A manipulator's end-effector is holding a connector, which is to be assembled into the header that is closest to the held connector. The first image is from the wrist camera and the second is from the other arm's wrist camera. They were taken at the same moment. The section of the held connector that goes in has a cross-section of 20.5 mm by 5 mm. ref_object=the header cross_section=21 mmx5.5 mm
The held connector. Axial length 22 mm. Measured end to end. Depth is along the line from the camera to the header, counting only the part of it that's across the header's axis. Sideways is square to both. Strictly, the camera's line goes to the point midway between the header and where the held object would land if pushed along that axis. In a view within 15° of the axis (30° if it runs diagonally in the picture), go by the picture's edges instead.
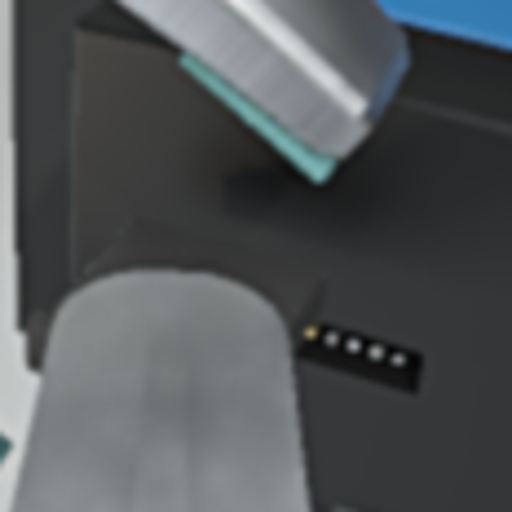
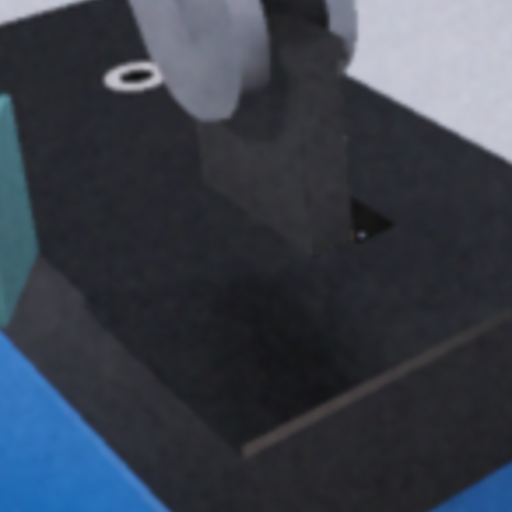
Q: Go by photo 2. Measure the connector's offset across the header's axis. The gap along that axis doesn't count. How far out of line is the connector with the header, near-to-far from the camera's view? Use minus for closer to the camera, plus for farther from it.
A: -14 mm
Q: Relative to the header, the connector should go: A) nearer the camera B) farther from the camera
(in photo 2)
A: B
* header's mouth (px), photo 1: (327, 346)
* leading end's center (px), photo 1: (229, 262)
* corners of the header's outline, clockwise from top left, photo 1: (238, 297), (425, 354), (417, 396), (234, 339)
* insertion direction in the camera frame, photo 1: [0.44, -0.56, 0.70]
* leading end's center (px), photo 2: (275, 210)
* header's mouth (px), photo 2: (321, 197)
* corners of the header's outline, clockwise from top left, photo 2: (250, 172), (290, 156), (397, 225), (357, 243)
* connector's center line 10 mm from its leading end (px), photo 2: (265, 122)
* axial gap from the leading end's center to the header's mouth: 7 mm
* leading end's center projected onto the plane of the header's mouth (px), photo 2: (282, 268)
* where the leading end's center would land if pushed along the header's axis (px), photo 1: (256, 231)
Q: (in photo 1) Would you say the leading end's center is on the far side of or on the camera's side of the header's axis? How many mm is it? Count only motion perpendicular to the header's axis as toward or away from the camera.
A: 6 mm to the camera's side
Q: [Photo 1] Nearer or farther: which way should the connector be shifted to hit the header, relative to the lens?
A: Farther
